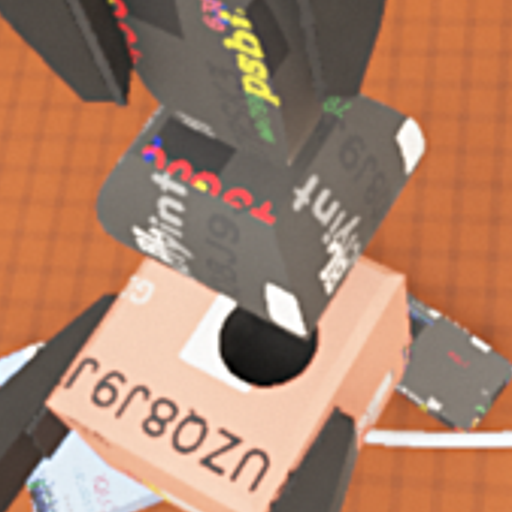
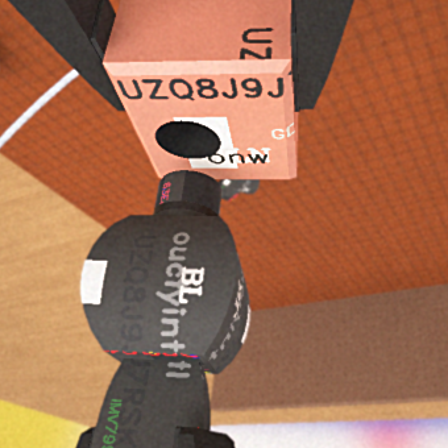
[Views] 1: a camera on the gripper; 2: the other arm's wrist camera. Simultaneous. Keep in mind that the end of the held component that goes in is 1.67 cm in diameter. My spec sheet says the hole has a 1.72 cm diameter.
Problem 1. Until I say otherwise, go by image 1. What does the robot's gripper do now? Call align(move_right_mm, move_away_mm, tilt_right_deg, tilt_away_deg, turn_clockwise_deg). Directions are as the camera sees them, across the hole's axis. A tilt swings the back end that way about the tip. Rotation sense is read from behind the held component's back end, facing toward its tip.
align(-6.7, -5.9, 0, 0, 0)
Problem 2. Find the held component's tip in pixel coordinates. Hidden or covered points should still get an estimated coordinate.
(289, 274)
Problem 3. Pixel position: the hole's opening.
(267, 338)
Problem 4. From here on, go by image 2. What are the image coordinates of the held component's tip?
(191, 186)
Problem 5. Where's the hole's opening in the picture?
(188, 140)
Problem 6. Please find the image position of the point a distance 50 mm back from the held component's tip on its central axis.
(161, 384)
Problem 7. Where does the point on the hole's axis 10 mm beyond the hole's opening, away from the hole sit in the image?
(183, 173)
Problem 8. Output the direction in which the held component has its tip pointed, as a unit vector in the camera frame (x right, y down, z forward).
[0.06, -0.86, 0.50]
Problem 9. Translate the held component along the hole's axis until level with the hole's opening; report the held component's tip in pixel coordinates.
(194, 159)
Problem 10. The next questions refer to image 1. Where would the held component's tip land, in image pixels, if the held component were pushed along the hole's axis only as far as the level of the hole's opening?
(295, 295)
